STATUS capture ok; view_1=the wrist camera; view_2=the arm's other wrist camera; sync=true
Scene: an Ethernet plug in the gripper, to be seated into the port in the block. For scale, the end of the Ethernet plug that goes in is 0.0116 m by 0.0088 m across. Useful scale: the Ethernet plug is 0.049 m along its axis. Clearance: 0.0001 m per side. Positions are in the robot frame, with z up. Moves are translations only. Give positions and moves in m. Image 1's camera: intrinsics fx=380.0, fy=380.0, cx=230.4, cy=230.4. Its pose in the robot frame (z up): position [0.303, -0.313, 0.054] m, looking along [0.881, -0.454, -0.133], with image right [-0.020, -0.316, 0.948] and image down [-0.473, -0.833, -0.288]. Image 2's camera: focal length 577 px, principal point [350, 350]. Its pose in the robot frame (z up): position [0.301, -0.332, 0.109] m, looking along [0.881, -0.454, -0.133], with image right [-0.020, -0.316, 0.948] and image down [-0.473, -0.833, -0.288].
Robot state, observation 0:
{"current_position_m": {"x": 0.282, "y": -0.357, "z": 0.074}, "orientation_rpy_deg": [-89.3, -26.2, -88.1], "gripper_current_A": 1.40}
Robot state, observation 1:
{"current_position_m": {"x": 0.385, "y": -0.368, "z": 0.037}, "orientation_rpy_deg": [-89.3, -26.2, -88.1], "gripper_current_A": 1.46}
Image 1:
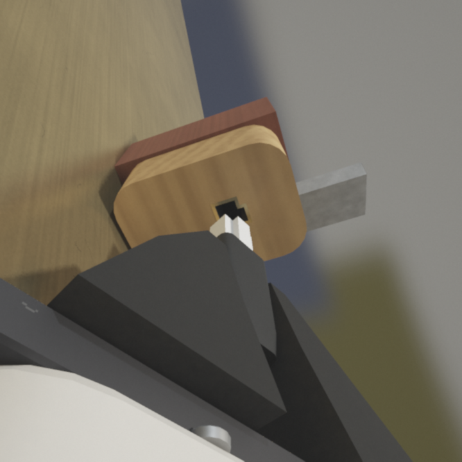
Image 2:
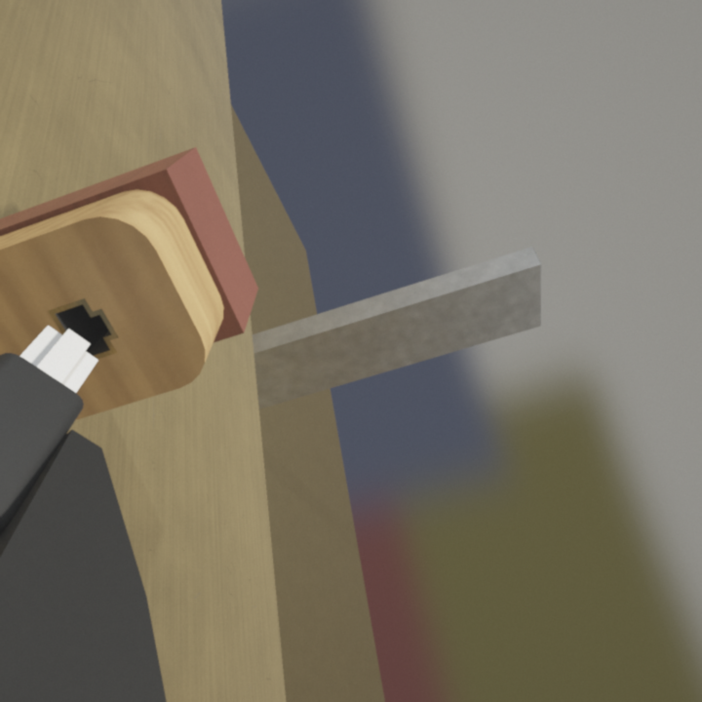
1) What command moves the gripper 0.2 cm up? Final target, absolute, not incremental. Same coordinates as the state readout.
{"x": 0.385, "y": -0.368, "z": 0.039}

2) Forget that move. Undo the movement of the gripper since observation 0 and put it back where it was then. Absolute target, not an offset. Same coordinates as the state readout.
{"x": 0.282, "y": -0.357, "z": 0.074}

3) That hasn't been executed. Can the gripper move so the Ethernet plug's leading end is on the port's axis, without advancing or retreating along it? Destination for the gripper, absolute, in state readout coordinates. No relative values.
{"x": 0.385, "y": -0.368, "z": 0.037}

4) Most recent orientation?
[-89.3, -26.2, -88.1]
